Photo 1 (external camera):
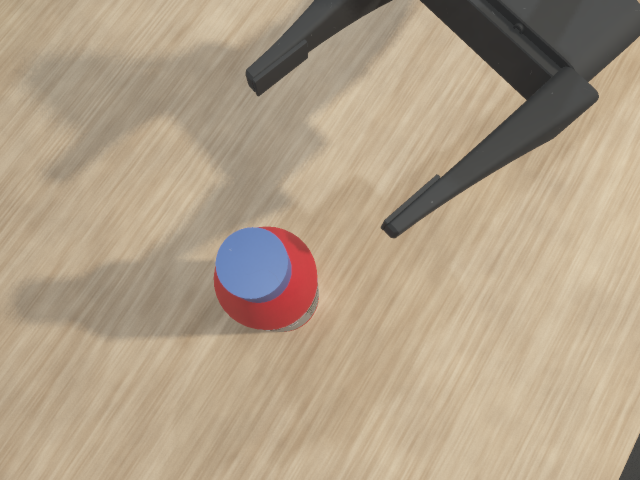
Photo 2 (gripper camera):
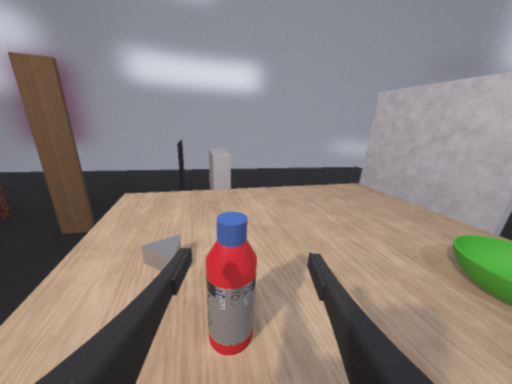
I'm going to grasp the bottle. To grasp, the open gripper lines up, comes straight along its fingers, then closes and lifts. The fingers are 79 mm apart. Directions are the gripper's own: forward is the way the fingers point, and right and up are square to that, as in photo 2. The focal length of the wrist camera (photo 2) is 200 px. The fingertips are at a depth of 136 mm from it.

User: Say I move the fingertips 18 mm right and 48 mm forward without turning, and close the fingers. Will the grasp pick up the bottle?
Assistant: No

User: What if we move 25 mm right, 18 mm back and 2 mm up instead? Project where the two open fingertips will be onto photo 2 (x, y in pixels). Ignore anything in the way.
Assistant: [224, 271] and [355, 276]

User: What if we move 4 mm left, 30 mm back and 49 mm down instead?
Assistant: [174, 351] and [302, 356]
